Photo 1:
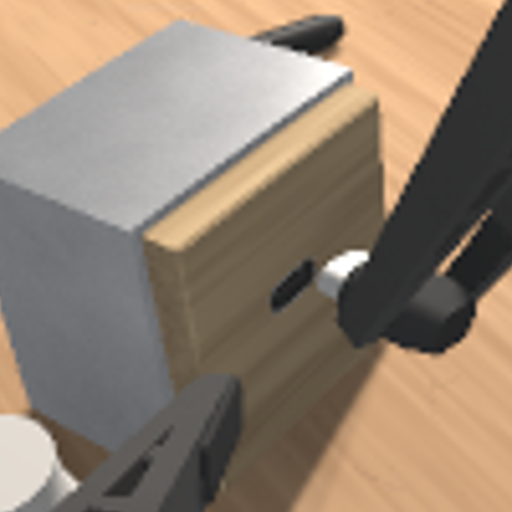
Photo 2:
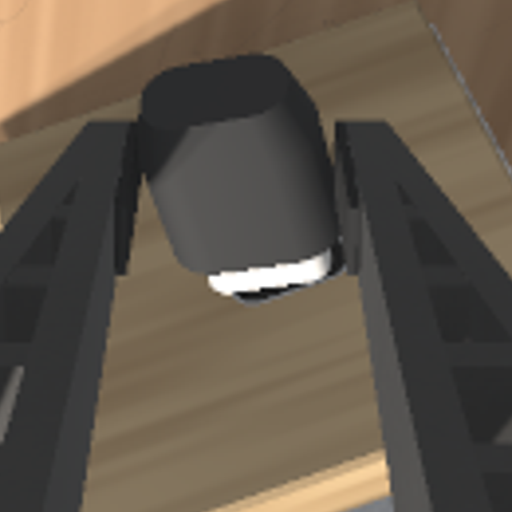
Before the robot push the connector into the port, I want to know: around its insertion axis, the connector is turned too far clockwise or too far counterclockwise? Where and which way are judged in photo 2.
Too far clockwise

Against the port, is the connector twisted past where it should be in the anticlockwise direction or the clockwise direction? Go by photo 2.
clockwise

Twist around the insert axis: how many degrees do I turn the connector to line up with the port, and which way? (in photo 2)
15°, counterclockwise

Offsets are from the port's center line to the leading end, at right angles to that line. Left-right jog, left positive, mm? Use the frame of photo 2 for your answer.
-2.0 mm

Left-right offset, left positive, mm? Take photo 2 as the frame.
2.0 mm

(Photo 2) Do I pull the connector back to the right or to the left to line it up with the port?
right

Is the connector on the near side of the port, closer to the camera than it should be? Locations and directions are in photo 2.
Yes

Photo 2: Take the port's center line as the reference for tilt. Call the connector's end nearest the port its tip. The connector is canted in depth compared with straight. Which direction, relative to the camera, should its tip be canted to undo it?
Away from the camera
